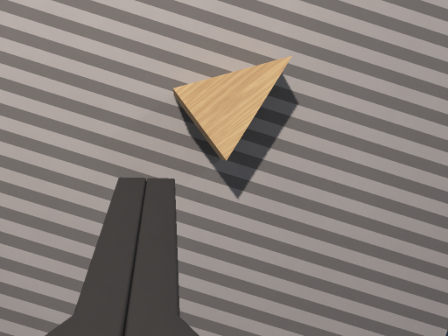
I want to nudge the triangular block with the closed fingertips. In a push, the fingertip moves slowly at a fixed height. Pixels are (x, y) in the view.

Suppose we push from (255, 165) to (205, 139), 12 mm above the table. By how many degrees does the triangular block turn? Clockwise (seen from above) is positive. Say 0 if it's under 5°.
36
